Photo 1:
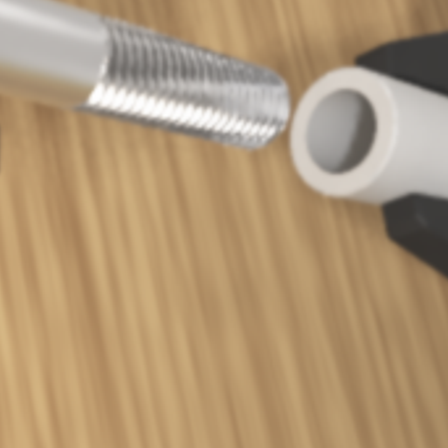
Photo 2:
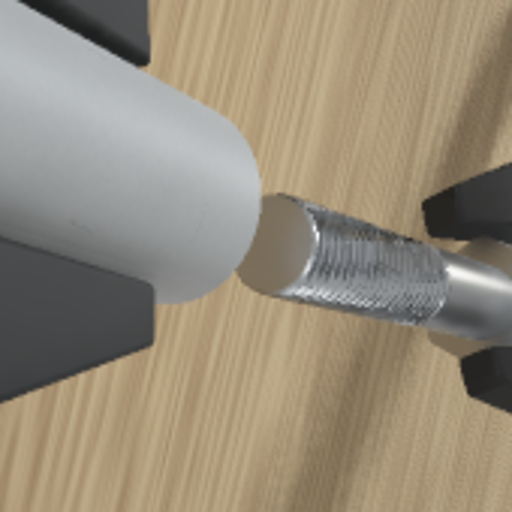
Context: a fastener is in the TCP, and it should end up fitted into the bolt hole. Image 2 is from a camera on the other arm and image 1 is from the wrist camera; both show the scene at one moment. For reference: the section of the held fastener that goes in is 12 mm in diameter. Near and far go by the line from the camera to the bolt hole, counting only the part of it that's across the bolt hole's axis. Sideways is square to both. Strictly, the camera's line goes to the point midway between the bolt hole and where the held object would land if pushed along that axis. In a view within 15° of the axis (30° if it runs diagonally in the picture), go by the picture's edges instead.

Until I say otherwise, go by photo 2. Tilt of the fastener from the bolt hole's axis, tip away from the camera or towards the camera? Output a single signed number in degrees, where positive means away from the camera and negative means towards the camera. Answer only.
2

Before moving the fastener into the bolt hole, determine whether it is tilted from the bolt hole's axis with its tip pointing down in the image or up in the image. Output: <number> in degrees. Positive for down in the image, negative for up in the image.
3

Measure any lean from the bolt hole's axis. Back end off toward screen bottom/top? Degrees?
Toward screen top, 3°

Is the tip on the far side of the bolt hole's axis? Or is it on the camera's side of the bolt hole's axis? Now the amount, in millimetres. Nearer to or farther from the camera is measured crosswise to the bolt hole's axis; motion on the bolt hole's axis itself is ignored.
0 mm
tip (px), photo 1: (256, 108)
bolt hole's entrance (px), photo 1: (340, 131)
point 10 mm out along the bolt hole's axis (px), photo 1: (303, 121)
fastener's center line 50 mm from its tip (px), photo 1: (5, 40)
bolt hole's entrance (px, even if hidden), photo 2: (174, 205)
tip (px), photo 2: (271, 244)
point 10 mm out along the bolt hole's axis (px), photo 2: (222, 224)
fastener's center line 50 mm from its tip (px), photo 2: (441, 291)
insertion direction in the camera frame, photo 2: [-0.40, 0.05, -0.91]
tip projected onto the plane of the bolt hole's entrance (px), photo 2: (175, 205)
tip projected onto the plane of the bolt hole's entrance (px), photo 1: (341, 131)
